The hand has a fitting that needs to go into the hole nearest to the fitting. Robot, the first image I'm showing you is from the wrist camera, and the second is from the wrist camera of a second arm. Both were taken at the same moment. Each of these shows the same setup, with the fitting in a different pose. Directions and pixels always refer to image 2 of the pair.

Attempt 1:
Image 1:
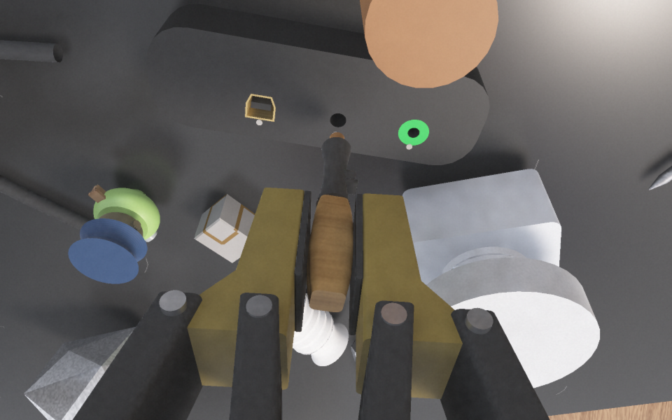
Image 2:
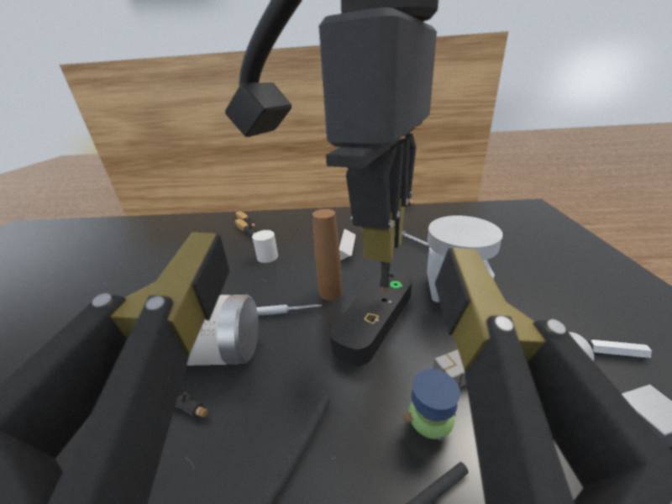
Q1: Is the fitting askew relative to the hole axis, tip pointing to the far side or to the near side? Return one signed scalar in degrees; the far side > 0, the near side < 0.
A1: 0
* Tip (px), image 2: (384, 290)
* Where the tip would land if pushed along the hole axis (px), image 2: (384, 300)
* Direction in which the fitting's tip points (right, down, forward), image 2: [0.06, 0.86, 0.51]

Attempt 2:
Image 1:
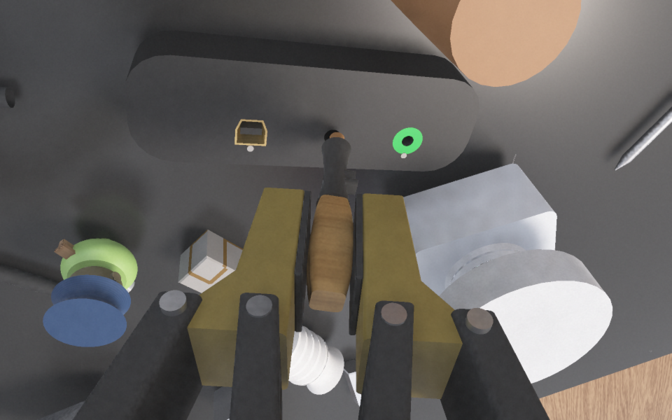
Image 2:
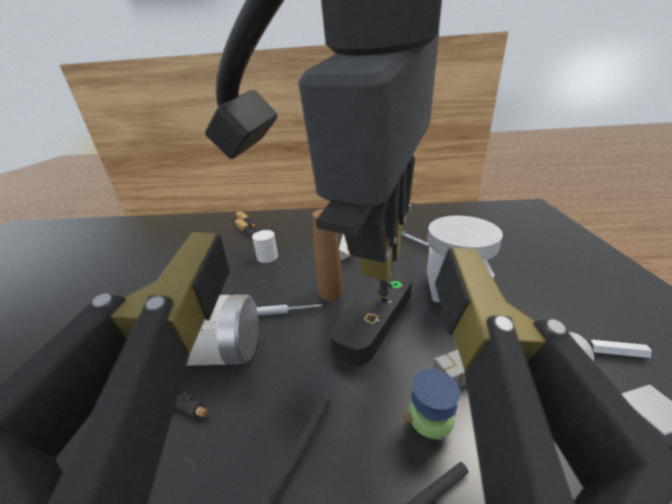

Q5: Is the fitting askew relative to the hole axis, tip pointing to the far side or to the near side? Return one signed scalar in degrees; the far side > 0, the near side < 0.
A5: 12
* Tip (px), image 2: (383, 296)
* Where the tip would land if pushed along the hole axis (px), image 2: (383, 299)
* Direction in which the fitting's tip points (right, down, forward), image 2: [0.10, 0.74, 0.67]

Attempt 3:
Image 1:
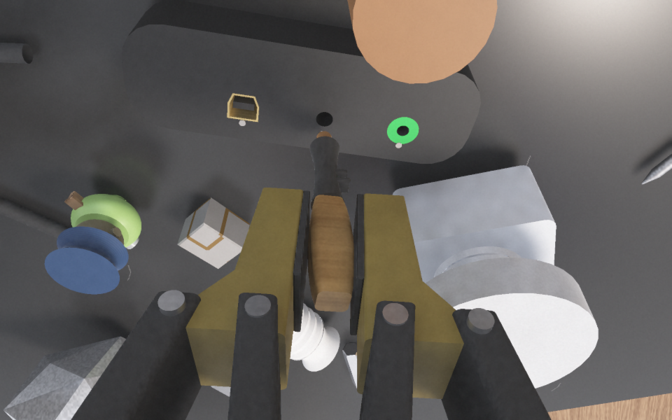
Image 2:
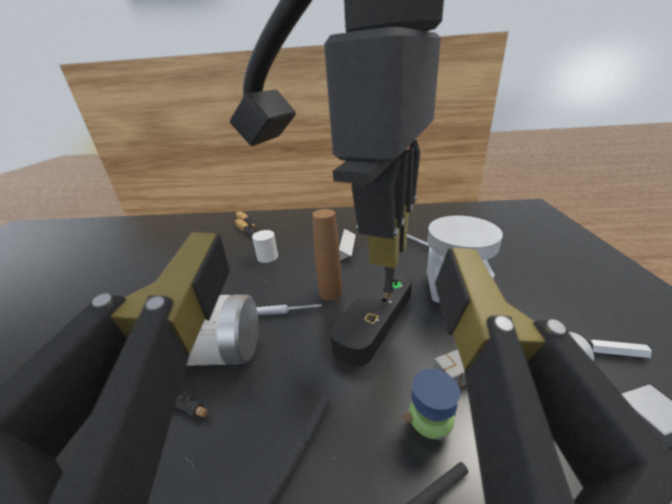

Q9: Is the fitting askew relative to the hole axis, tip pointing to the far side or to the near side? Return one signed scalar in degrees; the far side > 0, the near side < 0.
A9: -3
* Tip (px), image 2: (388, 296)
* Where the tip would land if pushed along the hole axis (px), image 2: (387, 301)
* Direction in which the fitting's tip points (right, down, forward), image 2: [0.04, 0.88, 0.47]
